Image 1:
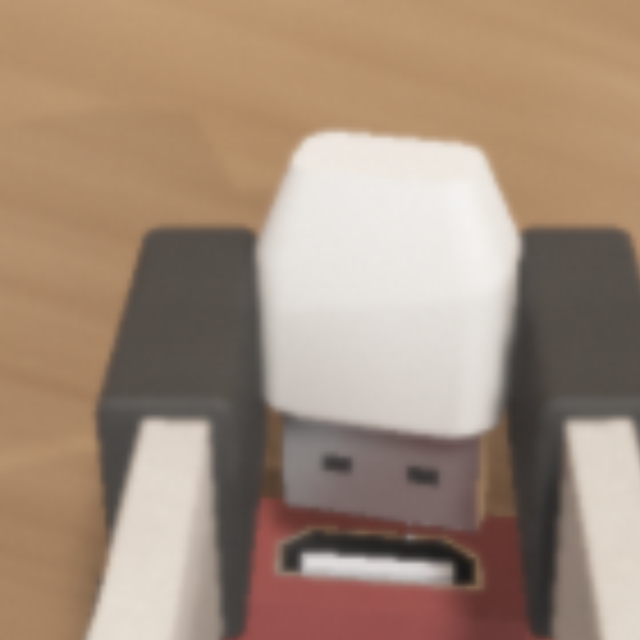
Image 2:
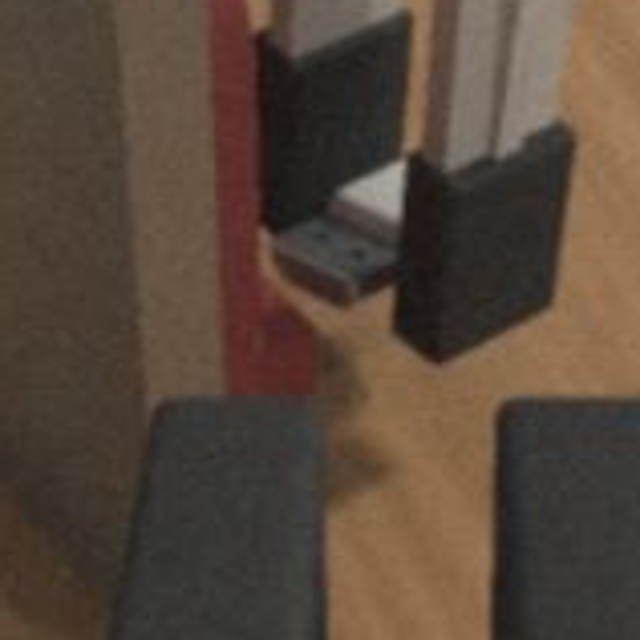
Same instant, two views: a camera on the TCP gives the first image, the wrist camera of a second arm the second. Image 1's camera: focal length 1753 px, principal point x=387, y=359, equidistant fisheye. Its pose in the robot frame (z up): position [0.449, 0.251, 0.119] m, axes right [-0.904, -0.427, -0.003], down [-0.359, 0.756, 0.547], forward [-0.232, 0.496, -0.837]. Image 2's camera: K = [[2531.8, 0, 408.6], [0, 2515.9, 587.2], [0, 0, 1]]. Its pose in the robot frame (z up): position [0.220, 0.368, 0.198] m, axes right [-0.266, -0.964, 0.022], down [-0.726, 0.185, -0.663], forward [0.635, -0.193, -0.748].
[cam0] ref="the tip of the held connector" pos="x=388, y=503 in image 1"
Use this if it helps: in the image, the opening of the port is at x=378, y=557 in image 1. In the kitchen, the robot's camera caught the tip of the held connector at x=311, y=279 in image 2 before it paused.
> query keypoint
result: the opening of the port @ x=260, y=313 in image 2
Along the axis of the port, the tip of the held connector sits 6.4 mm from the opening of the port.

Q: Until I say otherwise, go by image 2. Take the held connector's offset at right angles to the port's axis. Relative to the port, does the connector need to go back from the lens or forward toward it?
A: Back from the lens, 1.2 mm.

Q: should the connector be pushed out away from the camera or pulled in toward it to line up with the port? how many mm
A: pushed out away from the camera, 1.2 mm

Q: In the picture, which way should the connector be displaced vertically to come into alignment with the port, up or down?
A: Down

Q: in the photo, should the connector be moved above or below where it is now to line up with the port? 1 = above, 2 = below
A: 2

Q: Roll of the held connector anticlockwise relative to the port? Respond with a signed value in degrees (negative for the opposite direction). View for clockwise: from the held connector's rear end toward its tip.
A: -14

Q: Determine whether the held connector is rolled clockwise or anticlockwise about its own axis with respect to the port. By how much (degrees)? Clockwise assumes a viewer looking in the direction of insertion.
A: clockwise, 14°

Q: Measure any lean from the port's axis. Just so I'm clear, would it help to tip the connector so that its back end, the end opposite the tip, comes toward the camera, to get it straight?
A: Yes
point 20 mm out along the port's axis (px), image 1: x=405, y=331
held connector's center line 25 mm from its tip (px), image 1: x=388, y=183
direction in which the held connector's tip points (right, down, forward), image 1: [0.00, 0.87, 0.49]
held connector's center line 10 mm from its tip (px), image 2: x=383, y=244
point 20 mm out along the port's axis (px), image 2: x=415, y=243
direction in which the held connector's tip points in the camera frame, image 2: [-0.75, 0.44, -0.49]
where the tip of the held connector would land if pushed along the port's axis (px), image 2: x=260, y=302
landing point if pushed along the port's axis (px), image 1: x=379, y=571

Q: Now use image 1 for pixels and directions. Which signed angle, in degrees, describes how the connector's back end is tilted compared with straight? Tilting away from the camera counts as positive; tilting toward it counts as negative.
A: +3°

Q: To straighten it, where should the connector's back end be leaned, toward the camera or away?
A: It should be leaned toward the camera.
